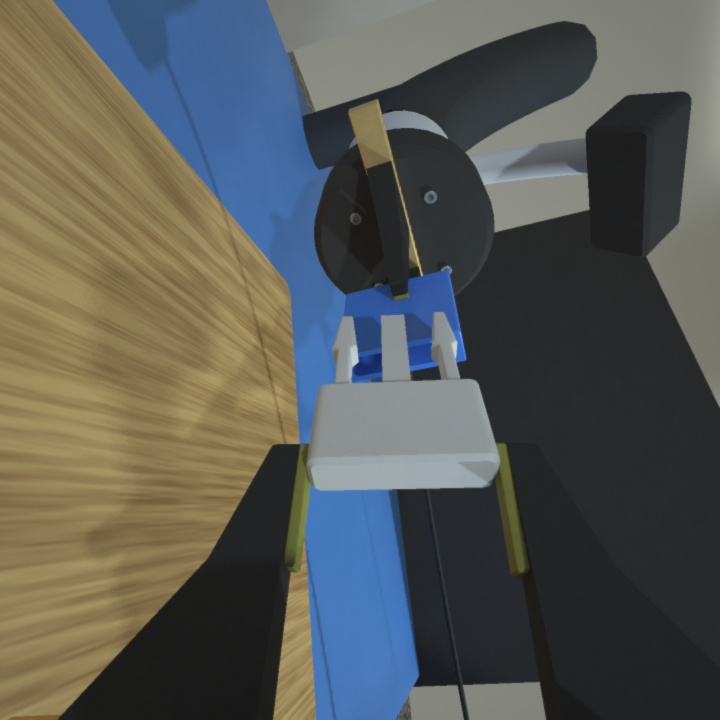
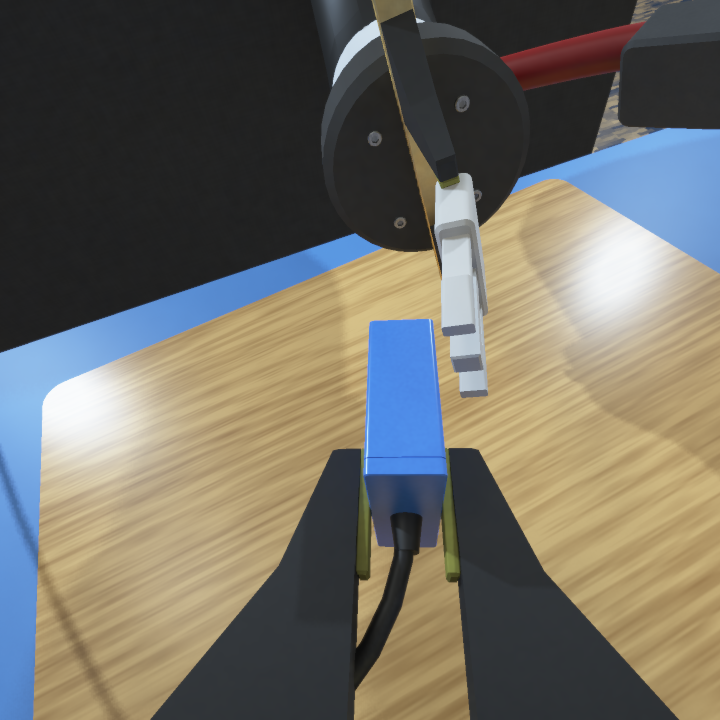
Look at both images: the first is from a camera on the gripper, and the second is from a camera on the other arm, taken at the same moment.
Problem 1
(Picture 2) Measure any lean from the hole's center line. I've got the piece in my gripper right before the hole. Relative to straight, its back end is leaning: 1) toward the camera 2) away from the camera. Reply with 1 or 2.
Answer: 1
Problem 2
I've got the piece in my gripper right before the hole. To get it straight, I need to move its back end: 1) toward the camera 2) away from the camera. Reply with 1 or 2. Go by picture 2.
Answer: 2
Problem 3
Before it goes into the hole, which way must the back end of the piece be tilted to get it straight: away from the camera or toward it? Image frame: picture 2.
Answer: The back end must be tilted 2° away from the camera.
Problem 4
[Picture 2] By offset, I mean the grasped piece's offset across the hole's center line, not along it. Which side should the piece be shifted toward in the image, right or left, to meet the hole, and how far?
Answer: Left, 14.8 mm
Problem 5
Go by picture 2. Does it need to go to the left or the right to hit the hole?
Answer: left
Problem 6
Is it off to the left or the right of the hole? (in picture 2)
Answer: right
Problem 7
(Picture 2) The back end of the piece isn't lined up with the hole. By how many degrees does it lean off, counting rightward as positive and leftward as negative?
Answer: +5°
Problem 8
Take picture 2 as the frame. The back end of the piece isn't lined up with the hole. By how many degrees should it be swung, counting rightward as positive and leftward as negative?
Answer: -5°
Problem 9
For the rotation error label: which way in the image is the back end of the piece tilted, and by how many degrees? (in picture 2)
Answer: Right, 5°
